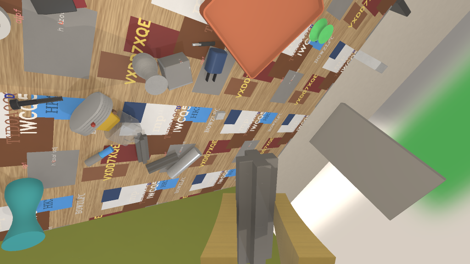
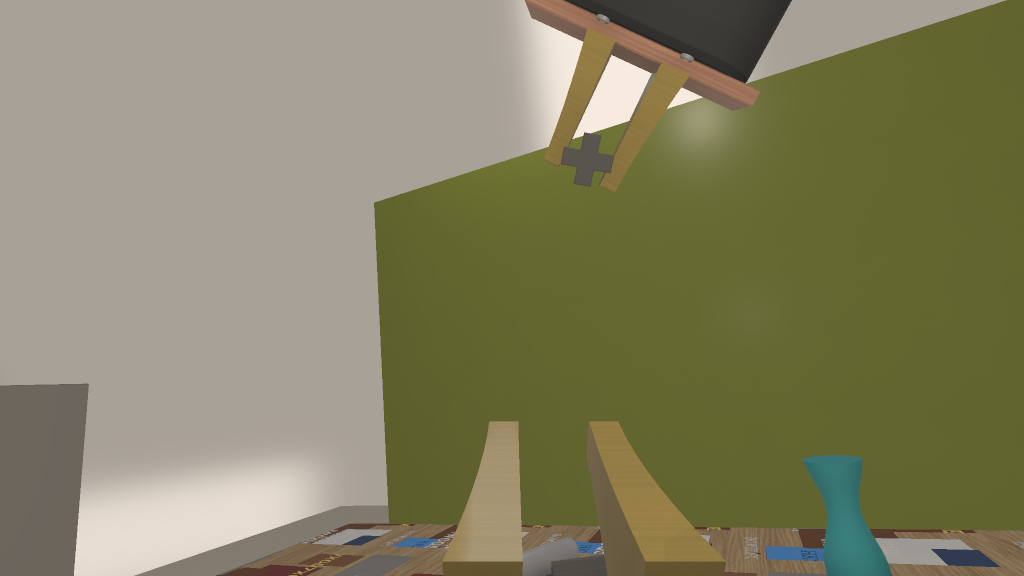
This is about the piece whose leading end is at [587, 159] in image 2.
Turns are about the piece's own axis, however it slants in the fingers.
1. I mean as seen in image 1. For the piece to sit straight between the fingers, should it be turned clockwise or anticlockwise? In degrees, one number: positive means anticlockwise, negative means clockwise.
-14
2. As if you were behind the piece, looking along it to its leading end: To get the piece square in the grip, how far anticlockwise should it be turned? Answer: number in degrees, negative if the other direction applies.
14
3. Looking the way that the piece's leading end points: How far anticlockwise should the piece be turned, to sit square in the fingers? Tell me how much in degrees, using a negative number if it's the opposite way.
14
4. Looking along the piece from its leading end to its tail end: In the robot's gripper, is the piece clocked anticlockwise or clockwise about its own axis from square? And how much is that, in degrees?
14° anticlockwise
